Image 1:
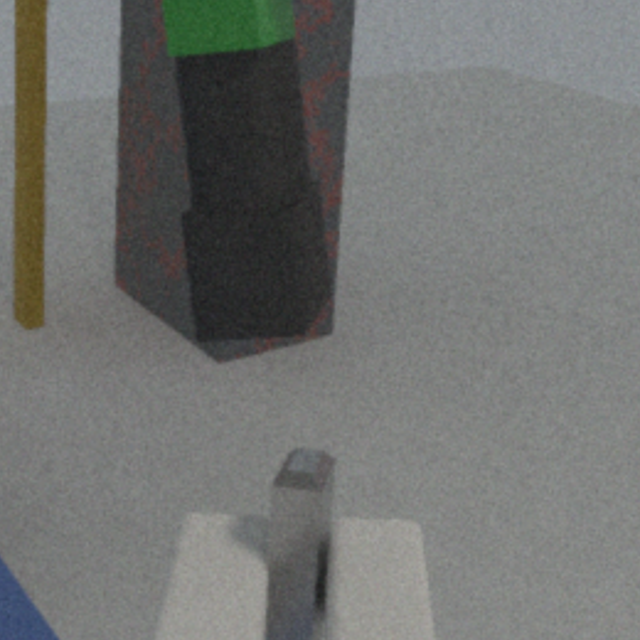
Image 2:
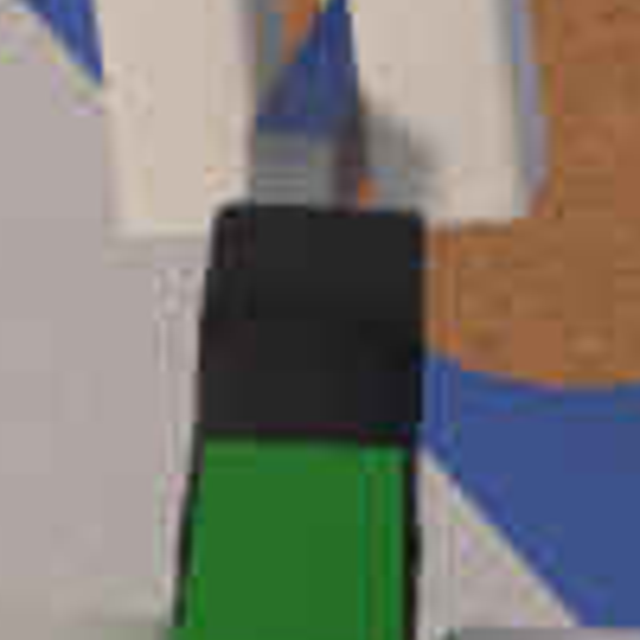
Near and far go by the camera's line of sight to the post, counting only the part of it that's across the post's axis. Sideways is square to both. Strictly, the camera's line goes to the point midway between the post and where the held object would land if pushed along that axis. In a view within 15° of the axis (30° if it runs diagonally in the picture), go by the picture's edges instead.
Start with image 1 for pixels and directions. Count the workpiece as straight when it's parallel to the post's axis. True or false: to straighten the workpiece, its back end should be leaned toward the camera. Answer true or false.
true
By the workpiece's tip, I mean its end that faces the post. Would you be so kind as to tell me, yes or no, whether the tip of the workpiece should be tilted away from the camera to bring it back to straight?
Yes
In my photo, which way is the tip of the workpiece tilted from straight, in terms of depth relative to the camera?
Toward the camera
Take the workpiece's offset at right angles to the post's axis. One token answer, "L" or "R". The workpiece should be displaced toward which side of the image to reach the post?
R
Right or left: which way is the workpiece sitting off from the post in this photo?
left
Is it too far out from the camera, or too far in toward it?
Too far out from the camera, 1.1 mm.
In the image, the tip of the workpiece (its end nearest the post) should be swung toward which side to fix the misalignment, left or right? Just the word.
left
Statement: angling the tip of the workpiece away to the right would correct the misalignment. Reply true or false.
false
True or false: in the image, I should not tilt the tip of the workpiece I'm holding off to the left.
False
